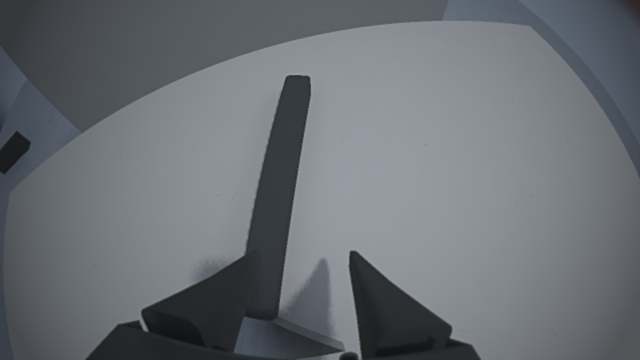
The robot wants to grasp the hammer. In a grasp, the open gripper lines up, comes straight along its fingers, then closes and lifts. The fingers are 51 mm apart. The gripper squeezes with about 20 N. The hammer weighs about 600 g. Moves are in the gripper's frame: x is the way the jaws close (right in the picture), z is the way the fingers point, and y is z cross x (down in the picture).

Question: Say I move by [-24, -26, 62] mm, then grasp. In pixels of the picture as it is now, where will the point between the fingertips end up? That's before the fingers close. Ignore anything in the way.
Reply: [280, 190]

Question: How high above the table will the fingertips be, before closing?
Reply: 9 mm

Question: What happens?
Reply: It swings in the fingers, since they grip too far from its center of mass.

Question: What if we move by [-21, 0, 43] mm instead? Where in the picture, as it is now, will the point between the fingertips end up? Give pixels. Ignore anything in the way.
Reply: [280, 230]

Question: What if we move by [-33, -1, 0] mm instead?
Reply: [249, 255]

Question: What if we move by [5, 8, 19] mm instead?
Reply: [313, 255]

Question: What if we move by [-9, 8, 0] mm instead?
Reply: [290, 270]

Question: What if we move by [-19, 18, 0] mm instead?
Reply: [274, 283]

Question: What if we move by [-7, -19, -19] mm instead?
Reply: [286, 244]

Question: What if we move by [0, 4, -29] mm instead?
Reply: [301, 295]
